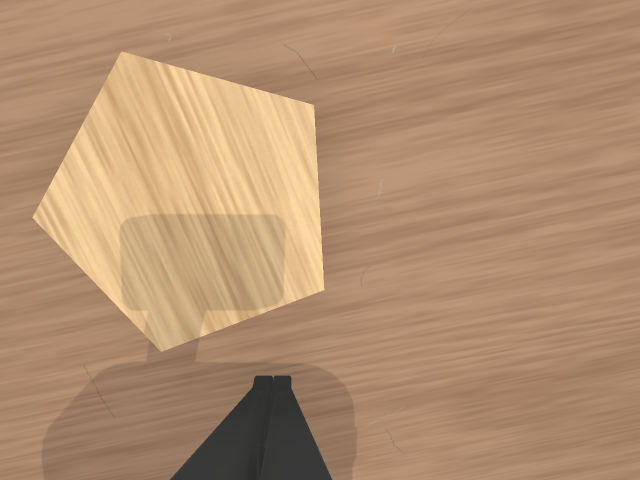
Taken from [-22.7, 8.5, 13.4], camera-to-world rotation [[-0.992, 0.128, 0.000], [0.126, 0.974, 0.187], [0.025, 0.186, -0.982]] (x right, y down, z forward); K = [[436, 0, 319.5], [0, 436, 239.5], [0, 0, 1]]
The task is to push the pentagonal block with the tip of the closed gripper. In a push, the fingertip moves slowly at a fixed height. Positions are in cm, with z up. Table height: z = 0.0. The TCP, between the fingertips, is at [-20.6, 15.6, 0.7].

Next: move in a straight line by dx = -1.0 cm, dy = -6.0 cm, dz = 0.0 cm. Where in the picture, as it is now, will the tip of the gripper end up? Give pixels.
[276, 199]

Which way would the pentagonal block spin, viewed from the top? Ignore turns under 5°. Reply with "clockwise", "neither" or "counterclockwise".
counterclockwise
